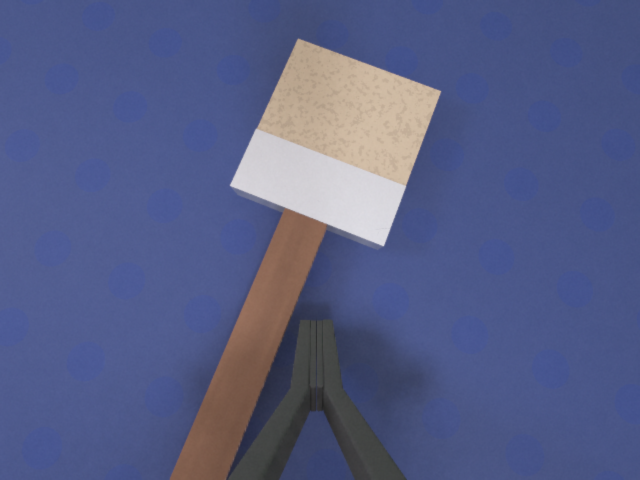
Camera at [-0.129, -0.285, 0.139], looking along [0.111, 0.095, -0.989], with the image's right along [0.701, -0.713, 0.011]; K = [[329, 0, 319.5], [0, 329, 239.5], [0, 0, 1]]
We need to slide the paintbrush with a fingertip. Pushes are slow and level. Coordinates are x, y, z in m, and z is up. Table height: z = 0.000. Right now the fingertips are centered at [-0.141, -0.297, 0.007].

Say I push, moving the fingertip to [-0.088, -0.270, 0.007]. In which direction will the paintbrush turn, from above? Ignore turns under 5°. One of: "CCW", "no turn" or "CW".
CCW

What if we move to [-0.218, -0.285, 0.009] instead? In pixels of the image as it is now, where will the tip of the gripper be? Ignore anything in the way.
[144, 466]

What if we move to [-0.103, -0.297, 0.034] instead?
[400, 255]

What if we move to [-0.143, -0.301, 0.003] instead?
[321, 341]

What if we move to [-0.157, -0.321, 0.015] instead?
[334, 416]

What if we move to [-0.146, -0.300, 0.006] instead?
[313, 346]
